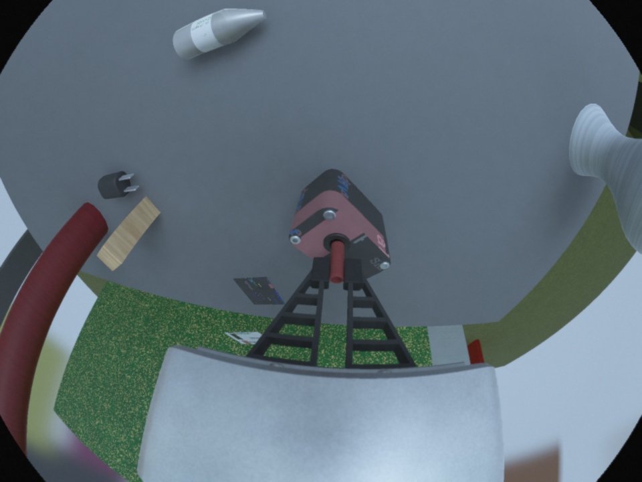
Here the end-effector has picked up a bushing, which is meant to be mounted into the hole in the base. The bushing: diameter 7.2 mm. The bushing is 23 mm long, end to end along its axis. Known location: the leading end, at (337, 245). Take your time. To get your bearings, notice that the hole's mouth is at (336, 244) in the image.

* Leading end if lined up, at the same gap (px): (336, 245)
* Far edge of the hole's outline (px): (336, 249)
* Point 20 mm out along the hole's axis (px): (335, 272)
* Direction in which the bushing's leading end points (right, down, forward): [0.07, -0.73, 0.68]
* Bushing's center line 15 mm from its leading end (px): (337, 266)

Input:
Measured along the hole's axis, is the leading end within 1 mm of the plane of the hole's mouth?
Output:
Yes
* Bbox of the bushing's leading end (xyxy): [331, 241, 344, 249]
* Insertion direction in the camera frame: [0.09, -0.70, 0.71]
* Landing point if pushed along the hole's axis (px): (337, 245)
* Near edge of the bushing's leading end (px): (338, 241)
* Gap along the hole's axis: 0.3 mm
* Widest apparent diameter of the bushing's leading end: 13 px
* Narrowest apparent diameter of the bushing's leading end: 9 px

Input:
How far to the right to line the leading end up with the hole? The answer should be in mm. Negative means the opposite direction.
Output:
-0.7
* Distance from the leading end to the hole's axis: 0.7 mm
